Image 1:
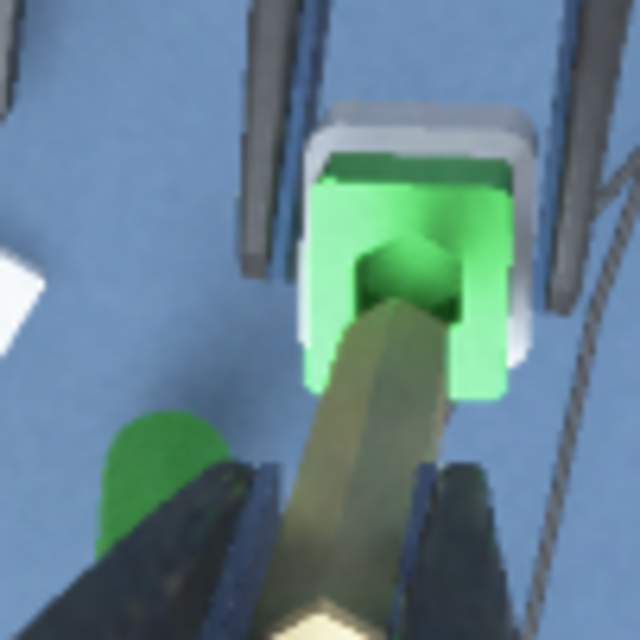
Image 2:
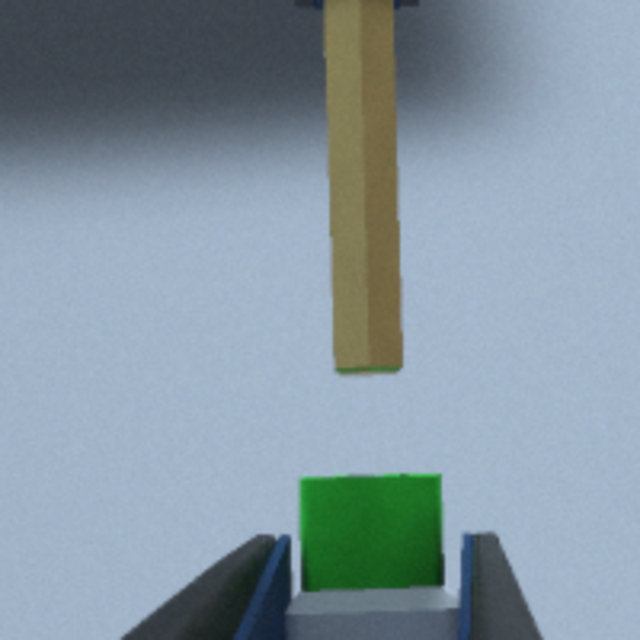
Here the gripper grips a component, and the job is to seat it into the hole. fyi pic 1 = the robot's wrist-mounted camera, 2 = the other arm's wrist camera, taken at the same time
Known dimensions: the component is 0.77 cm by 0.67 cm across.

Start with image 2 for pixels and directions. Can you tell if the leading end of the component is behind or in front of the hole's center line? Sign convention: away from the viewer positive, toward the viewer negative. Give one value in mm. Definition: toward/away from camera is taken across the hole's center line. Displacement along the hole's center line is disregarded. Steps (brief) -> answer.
Image 2: tip at (368, 373), hole at (370, 475)
Image 1: tip at (396, 354), hole at (407, 291)
Let g be the gap along the axis, d the offset away from image 2's camera, and s the offset to the right in image 2
s ≈ 0.1 mm
In image 2 it looks 10.0 mm out along the axis: 1.0 g + 0.01 d = 10.0
In image 1 it looks 4.0 mm out along the axis: 0.25 g + 0.95 d + 0.19 s = 4.0
Solving: g = 10.0 mm, d = 1.6 mm
Final answer: 1.6
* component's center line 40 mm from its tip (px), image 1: (346, 572)
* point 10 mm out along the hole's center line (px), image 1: (398, 330)
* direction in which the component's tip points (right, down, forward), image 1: [0.02, -0.18, 0.98]
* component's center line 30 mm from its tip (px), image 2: (359, 69)
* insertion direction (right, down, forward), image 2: [0.03, 1.00, -0.05]
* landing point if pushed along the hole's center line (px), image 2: (371, 475)
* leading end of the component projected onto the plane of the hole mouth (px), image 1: (405, 314)
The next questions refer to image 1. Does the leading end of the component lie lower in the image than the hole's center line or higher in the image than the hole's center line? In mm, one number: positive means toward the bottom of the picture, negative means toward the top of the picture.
1.6
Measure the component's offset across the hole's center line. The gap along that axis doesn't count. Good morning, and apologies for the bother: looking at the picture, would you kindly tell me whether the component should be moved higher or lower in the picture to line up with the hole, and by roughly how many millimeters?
Higher, by 1.6 mm
